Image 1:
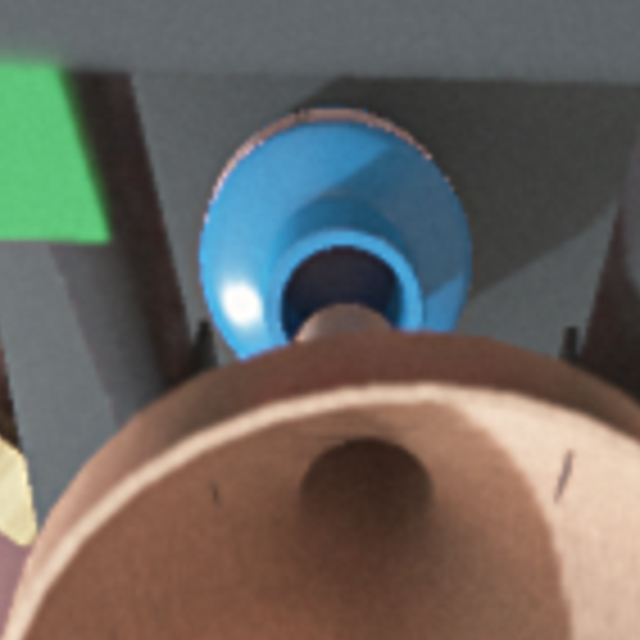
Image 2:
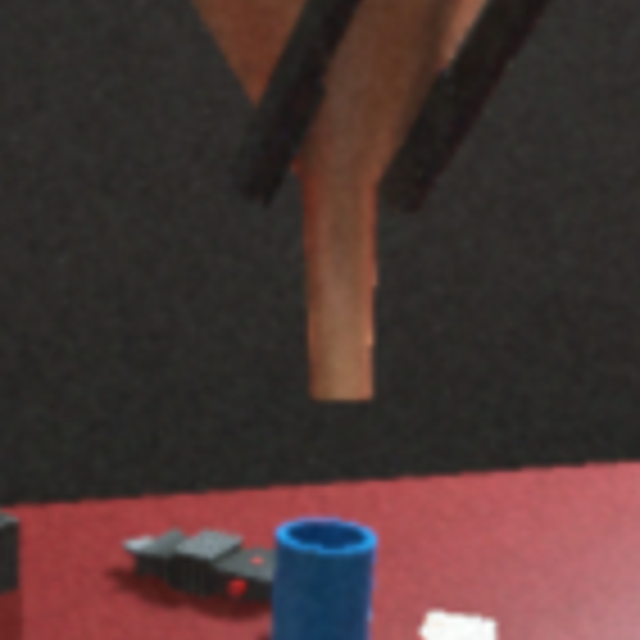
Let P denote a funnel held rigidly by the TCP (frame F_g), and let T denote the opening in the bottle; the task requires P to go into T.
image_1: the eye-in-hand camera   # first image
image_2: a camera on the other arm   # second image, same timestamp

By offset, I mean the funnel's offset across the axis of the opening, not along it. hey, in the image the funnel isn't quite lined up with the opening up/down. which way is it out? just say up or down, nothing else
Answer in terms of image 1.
up

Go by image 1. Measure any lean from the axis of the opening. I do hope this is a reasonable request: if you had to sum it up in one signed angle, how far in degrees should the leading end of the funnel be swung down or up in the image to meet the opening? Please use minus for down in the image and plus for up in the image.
-6.6°
